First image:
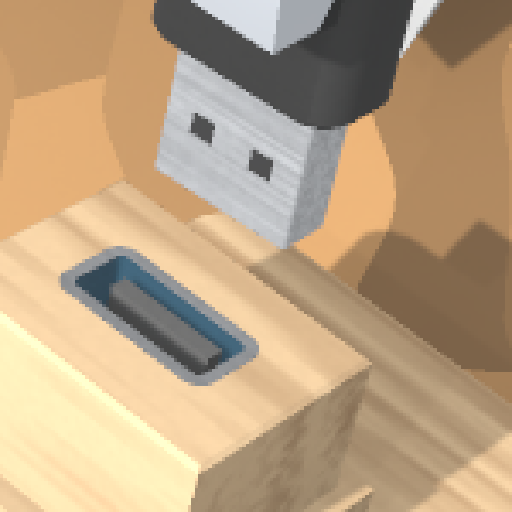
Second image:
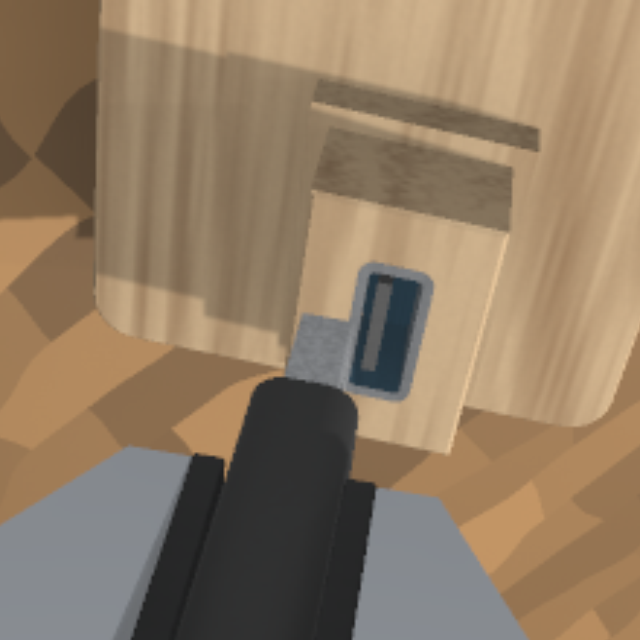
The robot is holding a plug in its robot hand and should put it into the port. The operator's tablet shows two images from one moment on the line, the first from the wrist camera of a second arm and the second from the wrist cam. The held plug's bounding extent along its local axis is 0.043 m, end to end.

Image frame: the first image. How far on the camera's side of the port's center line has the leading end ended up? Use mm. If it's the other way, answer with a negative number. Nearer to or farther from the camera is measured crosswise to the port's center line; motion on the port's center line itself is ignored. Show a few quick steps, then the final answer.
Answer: The first image: leading end at (238, 198), port at (159, 314)
The second image: leading end at (321, 373), port at (384, 334)
Let g be the gap along the axis, d the offset away from the first image's camera, and s the offset to the right in the first image
s ≈ 3.3 mm
In the first image it looks 9.0 mm out along the axis: 0.75 g + 0.66 d - 0.01 s = 9.0
In the second image it looks -4.8 mm across the axis (right is positive): -0.83 d - 0.56 s = -4.8
Solving: g = 8.9 mm, d = 3.6 mm
=> -3.6
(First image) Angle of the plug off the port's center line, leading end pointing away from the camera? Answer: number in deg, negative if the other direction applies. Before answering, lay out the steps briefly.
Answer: Leading end at (238, 198)
10 mm back along its center line: (264, 85)
If it were straight, that would be at (266, 88)
The difference has a component of 2.4 px further from the camera
At about 8.64 px/mm, that's 2.4 / 8.64 = 0.3 mm
Its back end leans asin(0.3 / 10) = 2° that way, so its leading end points nearer to the camera
=> -2
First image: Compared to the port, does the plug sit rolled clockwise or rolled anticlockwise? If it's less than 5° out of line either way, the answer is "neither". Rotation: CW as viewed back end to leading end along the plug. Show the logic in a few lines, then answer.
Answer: Across its leading end, its midline runs from (174, 157) to (303, 240)
Matched to the port, that would run from (176, 155) to (301, 241)
So it's rolled about 3° anticlockwise
=> neither
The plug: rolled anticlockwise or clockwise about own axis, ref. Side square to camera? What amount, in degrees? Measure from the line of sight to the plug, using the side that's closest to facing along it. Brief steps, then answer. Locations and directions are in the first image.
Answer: Across its leading end, its midline runs from (174, 157) to (303, 240)
Square to the camera, that would run from (152, 181) to (322, 214)
So it's rolled about 33° clockwise
=> 33° clockwise
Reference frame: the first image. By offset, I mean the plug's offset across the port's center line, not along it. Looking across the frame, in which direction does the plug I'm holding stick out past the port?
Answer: To the right.
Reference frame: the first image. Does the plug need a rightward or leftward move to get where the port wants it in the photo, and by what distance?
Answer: Leftward, 3.3 mm
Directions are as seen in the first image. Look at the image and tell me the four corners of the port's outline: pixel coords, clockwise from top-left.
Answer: (70, 281), (122, 253), (248, 348), (198, 378)
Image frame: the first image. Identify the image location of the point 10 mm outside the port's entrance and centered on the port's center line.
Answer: (185, 207)
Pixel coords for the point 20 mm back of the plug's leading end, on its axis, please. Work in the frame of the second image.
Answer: (282, 528)
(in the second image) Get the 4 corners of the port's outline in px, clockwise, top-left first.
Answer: (369, 270), (424, 282), (398, 394), (348, 383)
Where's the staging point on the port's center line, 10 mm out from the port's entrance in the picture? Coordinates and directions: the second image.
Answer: (373, 397)
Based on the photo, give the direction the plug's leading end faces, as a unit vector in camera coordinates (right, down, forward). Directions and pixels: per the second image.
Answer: [0.10, -0.70, 0.71]
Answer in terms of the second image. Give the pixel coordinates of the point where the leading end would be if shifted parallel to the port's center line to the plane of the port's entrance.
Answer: (334, 318)
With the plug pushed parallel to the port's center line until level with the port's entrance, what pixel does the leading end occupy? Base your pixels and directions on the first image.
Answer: (214, 291)
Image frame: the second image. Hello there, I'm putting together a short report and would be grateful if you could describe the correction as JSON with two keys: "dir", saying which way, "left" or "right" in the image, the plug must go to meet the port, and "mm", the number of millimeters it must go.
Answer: {"dir": "right", "mm": 4.9}
